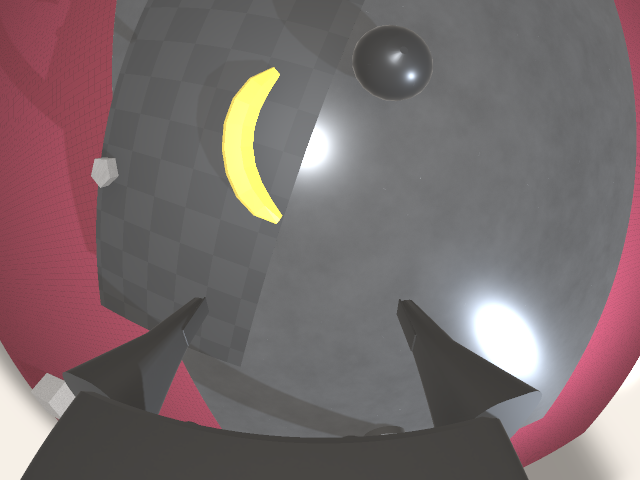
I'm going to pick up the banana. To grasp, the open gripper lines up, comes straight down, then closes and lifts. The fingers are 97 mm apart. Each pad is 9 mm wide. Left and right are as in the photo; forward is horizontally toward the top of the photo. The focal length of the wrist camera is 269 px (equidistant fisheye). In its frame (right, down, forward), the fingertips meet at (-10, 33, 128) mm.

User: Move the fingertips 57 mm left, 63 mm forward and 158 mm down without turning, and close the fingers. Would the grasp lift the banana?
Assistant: Yes.
